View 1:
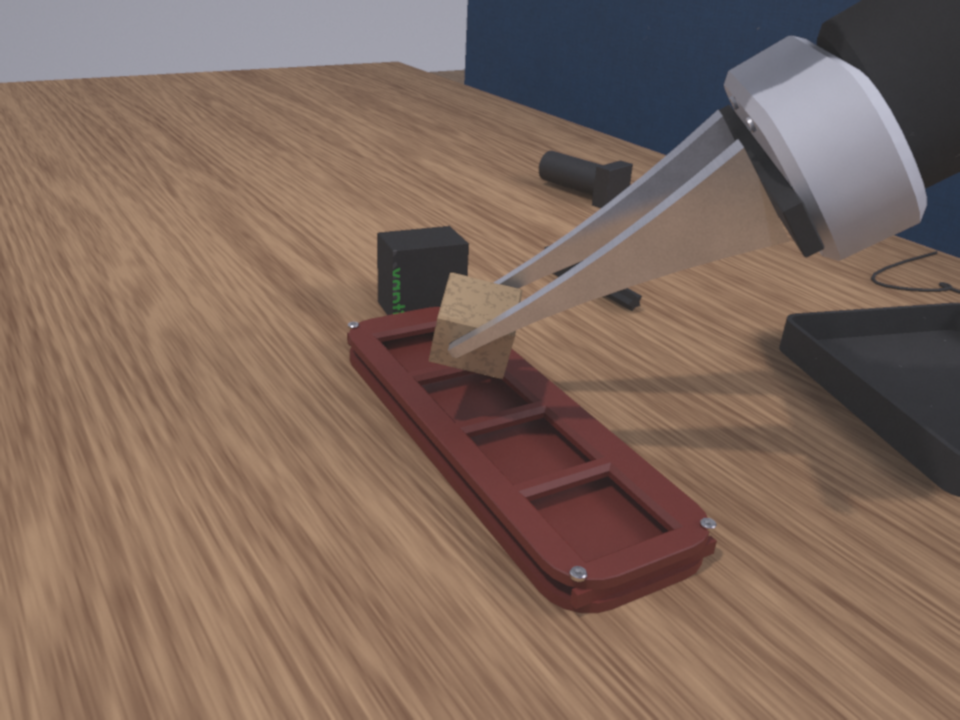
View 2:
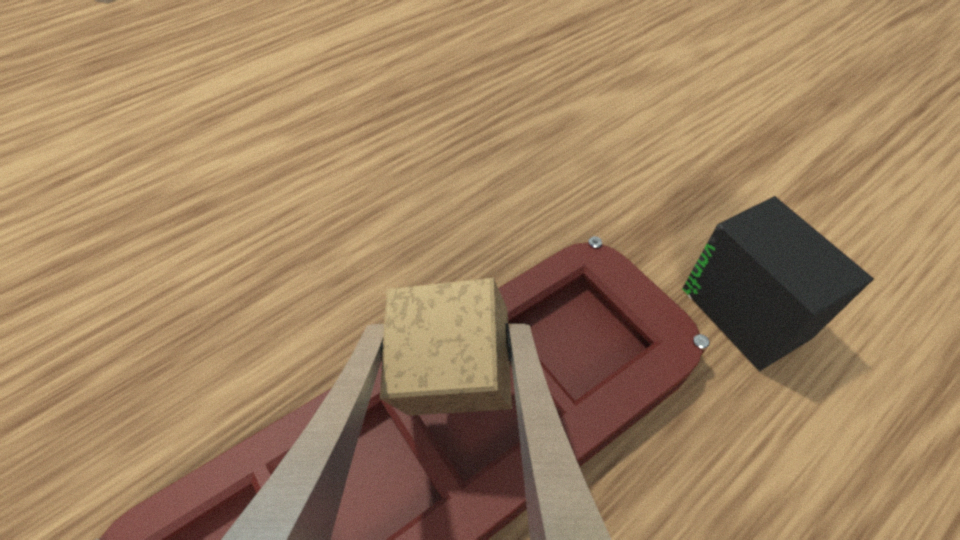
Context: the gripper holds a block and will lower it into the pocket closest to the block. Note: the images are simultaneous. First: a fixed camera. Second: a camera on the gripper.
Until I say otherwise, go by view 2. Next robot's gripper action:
Swing the block's upper end 12 deg right and 10 deg farther from the camera, pivoting on its bottom. Roll it 35 deg counterclockwise, as seen from its upper end. Move the block 0.0054 m right and 0.0024 m closer to the camera. Then slide it straight in.

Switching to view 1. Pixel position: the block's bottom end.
[470, 347]

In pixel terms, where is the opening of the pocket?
[475, 388]

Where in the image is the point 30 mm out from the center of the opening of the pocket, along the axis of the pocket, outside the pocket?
[478, 324]

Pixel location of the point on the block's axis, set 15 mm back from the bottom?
[477, 319]

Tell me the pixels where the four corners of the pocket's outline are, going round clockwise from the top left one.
[417, 377], [491, 360], [534, 399], [457, 419]

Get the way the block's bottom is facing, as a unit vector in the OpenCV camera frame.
[-0.19, 0.73, 0.66]

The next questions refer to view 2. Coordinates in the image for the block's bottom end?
[459, 361]

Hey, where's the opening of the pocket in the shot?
[478, 398]

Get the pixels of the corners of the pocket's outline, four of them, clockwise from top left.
[400, 385], [490, 329], [558, 411], [463, 480]

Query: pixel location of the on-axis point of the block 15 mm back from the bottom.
[446, 345]

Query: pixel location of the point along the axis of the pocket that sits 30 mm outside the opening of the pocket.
[478, 355]

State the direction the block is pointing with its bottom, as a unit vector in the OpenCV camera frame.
[0.21, 0.43, 0.88]

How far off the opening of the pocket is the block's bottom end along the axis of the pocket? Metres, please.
0.0220 m

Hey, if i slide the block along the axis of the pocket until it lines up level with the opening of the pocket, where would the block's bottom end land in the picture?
[461, 391]

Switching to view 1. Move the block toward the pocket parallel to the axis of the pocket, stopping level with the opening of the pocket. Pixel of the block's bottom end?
[468, 394]

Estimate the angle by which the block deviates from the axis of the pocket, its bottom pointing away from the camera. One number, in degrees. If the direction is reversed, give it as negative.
13

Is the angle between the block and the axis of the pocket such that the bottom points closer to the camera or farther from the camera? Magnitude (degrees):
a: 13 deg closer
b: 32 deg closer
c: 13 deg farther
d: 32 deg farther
c
